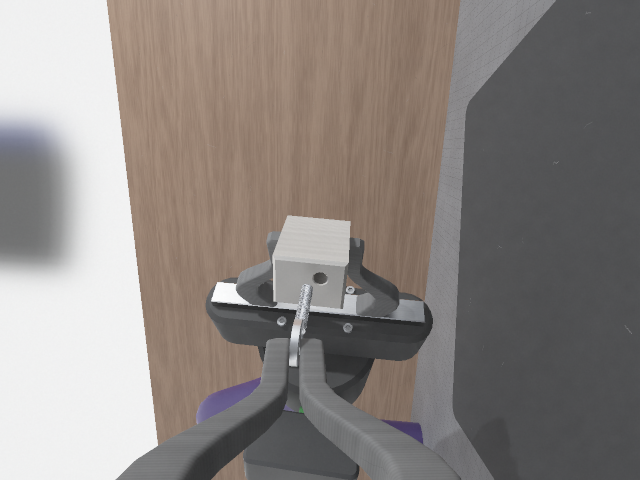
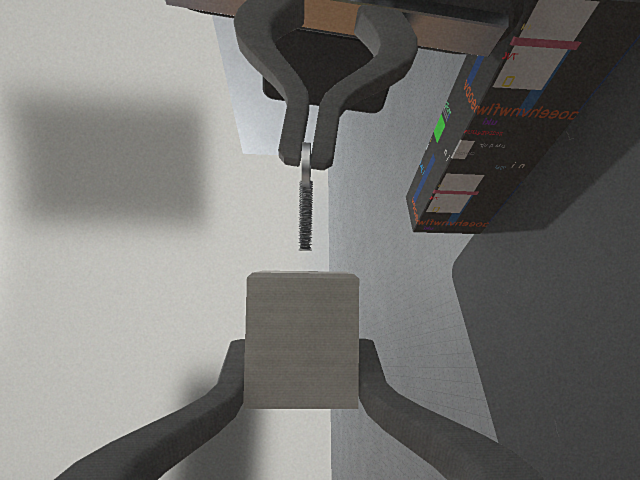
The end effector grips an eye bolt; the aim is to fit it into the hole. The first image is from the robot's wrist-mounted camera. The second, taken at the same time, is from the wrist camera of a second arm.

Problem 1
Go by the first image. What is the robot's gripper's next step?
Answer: Shift the eye bolt 4 mm to the right. Then slide it straight in.
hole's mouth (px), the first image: (320, 278)
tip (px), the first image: (307, 288)
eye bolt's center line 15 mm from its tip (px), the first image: (301, 320)
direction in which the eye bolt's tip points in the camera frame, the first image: [0.09, -0.52, 0.85]
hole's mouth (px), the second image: (318, 271)
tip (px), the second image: (305, 250)
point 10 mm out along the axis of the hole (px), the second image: (319, 235)
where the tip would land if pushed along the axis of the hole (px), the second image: (304, 271)
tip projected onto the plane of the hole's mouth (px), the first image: (309, 277)
